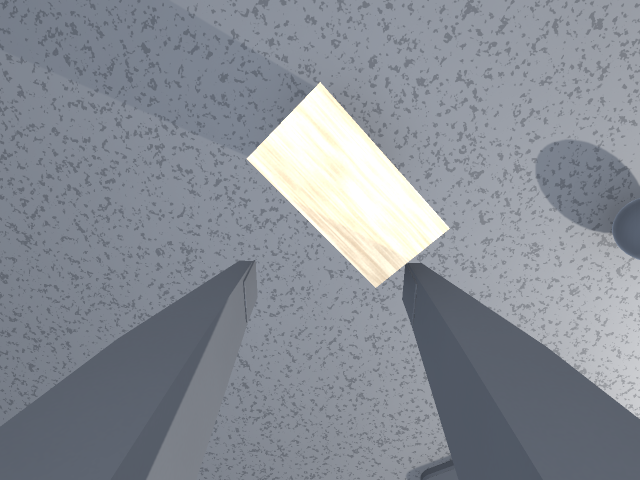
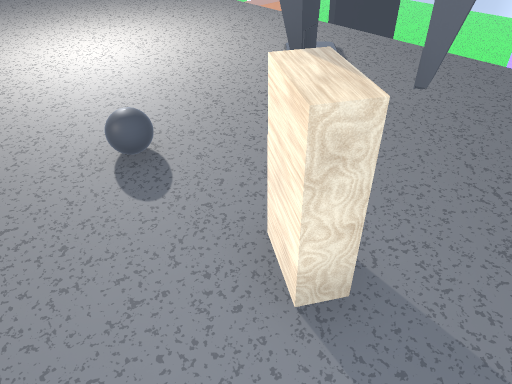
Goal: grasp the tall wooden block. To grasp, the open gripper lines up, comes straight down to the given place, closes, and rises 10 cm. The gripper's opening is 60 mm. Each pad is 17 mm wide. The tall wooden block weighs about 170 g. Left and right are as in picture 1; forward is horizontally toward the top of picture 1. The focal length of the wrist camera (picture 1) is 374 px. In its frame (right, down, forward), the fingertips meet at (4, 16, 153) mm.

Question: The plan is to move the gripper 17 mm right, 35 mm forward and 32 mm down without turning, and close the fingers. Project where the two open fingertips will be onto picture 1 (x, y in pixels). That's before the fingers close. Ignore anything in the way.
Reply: (302, 180) and (434, 181)

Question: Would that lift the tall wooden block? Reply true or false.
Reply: false
